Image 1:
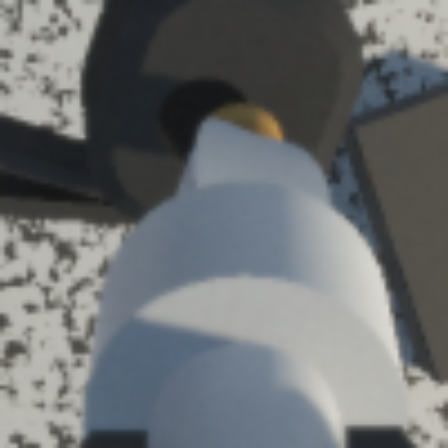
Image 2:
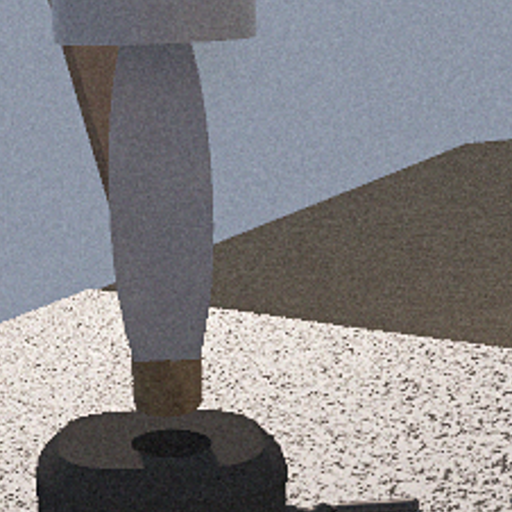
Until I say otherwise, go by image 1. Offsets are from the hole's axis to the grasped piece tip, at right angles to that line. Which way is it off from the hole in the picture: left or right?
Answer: Right
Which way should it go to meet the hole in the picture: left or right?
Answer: Left
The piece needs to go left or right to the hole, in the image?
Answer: Left
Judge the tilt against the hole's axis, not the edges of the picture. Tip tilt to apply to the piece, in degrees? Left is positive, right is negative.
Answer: +5°
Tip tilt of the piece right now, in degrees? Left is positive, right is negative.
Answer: -5°
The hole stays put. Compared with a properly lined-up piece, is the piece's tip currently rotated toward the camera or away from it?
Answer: The tip is rotated 5° away from the camera.
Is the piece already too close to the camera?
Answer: No
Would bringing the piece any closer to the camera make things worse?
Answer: No
